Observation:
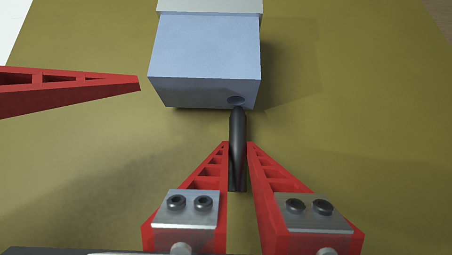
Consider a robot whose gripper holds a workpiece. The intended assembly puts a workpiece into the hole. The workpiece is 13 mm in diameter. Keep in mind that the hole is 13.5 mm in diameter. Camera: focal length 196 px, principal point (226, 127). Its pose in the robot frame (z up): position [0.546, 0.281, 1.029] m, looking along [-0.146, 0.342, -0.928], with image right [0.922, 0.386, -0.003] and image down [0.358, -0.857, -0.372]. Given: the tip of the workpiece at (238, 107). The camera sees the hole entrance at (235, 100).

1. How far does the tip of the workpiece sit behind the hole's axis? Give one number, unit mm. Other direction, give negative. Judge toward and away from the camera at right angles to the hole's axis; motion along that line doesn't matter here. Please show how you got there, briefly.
Tip at (238, 107), hole at (235, 100)
Gap along the axis ≈ 1.0 mm
Pushed straight in, it lands at (238, 106)
Its miss has a component of 6.1 px away from the viewer
Scale that way ≈ 0.65 px/mm
Offset = 6.1 / 0.65 = 9.4 mm
So: +9.4
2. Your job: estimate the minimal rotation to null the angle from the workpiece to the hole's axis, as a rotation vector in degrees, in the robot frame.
[0, 0, 0]
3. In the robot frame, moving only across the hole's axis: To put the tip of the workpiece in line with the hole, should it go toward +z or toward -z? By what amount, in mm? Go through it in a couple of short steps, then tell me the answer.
Move to the right ≈ -1.7 mm, along [0.93, 0.35, 0.04]
Move away from the viewer ≈ -9.4 mm, along [0.04, 0.01, -1.00]
z: -1.7 × 0.04 + -9.4 × -1.0 = 9.3 mm
So: 9.3 mm +z
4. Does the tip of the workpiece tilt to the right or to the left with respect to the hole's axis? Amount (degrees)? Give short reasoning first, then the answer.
Tip at (238, 107)
50 mm back along its center line: (237, 173)
If it were straight, that would be at (237, 173)
The difference has a component of 0.0 px to the right
At about 1.48 px/mm, that's 0.0 / 1.48 = 0.0 mm
Its back end leans asin(0.0 / 50) = 0° that way
So: 0°
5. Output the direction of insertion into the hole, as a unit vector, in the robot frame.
[-0.35, 0.94, 0.00]
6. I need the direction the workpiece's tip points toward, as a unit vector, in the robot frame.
[-0.35, 0.94, 0.00]
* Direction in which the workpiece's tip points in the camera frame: [0.04, -0.93, 0.37]
